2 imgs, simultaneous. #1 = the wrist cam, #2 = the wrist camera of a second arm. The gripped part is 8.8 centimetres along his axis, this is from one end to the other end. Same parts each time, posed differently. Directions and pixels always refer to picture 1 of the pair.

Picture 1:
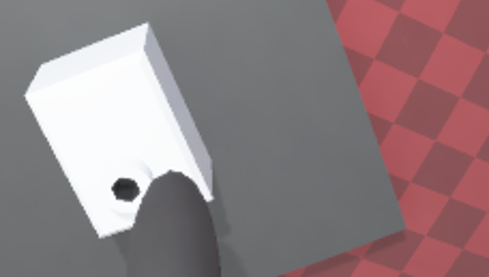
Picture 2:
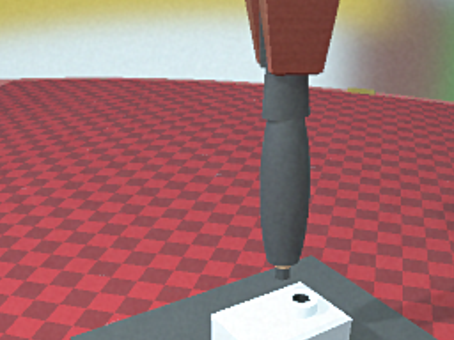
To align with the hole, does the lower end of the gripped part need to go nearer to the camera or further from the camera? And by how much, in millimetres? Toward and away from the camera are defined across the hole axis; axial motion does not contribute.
further, 4.6 mm
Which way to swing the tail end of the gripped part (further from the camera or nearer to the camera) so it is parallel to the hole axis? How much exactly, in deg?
further, 1°
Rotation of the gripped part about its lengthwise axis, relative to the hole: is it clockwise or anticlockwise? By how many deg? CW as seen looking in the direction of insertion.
clockwise, 7°
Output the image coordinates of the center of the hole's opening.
(125, 189)
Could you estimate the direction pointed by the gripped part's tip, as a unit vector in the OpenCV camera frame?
[0.00, -0.24, 0.97]
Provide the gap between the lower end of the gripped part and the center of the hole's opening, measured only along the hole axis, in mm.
2.5 mm

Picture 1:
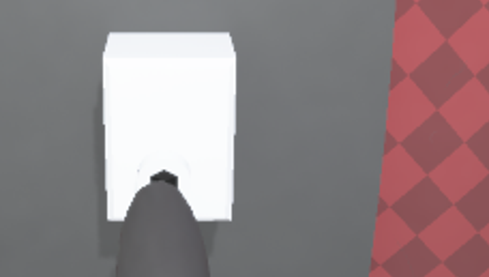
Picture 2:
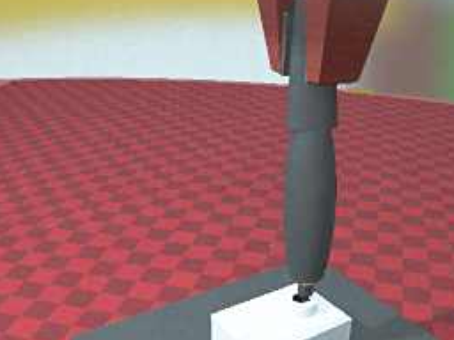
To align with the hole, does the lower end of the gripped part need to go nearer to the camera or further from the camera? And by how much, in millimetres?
nearer, 0.7 mm
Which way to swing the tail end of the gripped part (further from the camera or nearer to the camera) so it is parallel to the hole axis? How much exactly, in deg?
0°
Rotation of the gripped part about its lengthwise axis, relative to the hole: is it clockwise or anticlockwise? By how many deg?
clockwise, 22°
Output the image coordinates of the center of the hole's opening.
(164, 183)
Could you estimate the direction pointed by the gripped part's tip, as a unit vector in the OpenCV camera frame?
[-0.04, -0.21, 0.98]
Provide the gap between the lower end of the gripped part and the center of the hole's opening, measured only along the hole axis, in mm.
2.2 mm

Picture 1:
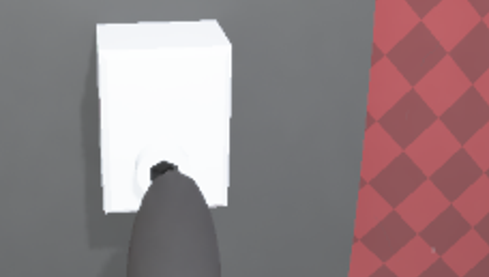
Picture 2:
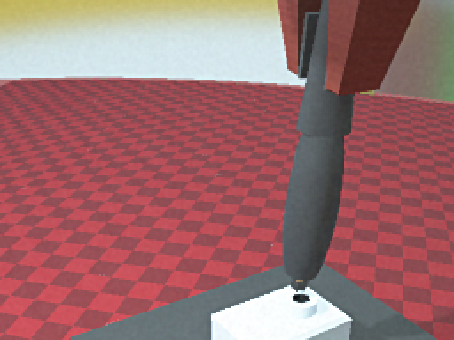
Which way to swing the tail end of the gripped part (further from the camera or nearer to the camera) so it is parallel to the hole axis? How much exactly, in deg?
further, 2°
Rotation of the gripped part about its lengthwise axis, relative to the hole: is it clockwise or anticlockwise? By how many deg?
clockwise, 23°
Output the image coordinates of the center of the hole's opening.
(163, 173)
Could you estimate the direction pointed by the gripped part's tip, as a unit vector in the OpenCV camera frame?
[0.00, -0.24, 0.97]
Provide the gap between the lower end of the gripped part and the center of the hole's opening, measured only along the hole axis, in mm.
3.3 mm
